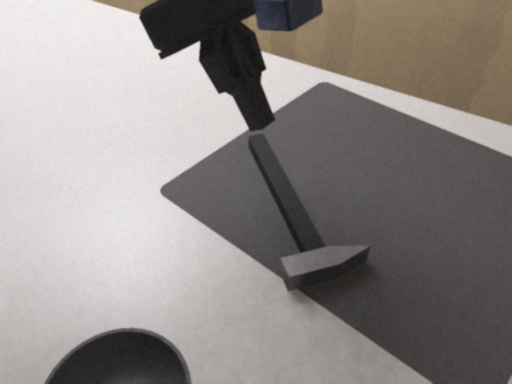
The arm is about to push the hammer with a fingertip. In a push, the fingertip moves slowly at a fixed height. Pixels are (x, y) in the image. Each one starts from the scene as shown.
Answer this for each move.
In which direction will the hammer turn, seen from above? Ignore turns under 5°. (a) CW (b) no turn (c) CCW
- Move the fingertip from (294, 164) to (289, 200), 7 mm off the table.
c
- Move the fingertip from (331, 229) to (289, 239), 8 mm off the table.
c
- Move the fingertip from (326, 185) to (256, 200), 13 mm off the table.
c
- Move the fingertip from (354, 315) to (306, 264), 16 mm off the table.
a
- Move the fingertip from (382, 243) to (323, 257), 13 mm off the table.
a
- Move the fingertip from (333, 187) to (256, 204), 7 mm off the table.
c
